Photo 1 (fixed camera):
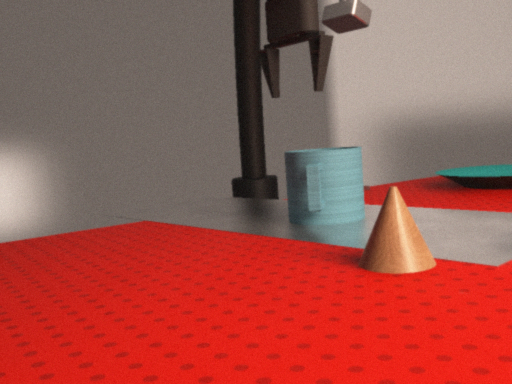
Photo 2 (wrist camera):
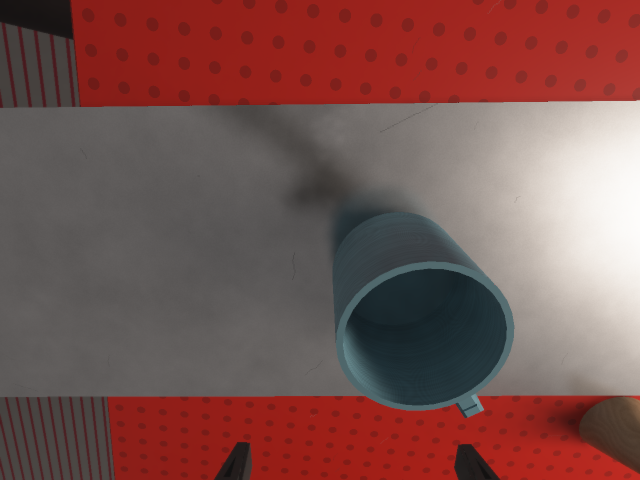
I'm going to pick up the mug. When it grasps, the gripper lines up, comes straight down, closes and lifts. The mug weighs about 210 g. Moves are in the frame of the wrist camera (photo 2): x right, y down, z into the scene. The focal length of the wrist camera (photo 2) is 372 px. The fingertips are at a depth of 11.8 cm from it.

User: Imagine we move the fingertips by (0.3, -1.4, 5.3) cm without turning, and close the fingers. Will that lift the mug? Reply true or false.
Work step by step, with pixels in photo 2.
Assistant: Open fingertips: (279, 357) and (421, 358)
Their height above the table: 8.8 cm
Way in: clear.
Between the pads: nothing. They close 1.0 cm short of it.
Answer: false

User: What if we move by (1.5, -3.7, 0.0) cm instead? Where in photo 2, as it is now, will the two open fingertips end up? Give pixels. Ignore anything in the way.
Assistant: (298, 339) and (502, 340)

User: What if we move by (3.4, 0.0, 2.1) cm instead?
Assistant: (352, 421) and (525, 422)

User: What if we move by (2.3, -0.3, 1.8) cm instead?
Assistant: (323, 416) and (501, 418)

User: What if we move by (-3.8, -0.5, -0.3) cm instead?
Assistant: (127, 442) and (336, 444)

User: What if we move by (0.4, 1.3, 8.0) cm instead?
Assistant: (287, 392) and (409, 393)

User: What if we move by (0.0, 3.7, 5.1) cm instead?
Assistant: (272, 470) and (414, 471)

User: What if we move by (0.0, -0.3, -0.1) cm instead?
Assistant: (250, 448) and (457, 449)
